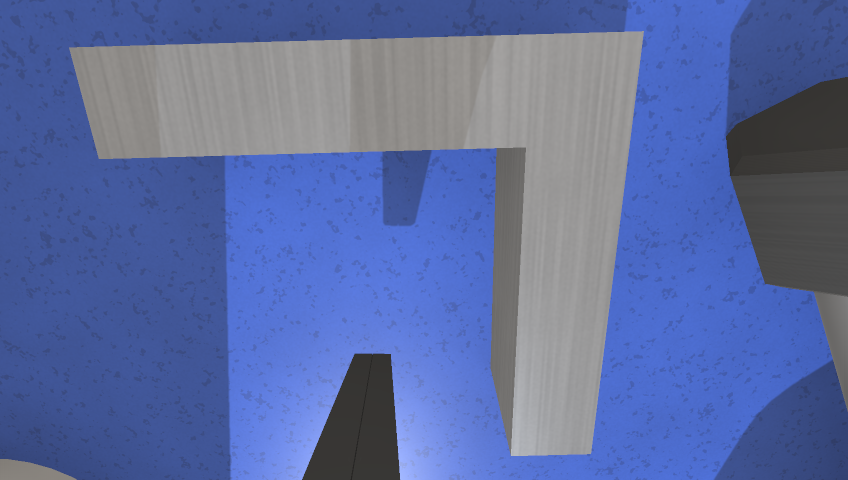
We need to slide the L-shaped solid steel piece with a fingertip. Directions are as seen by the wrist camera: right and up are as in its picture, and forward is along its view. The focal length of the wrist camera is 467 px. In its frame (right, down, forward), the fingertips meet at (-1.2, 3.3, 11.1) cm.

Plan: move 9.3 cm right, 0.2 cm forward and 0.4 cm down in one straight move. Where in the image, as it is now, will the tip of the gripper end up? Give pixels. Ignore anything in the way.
(760, 391)

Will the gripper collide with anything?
Yes

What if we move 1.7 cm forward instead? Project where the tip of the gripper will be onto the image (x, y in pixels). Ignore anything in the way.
(380, 359)

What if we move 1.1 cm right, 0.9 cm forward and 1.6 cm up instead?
(420, 305)
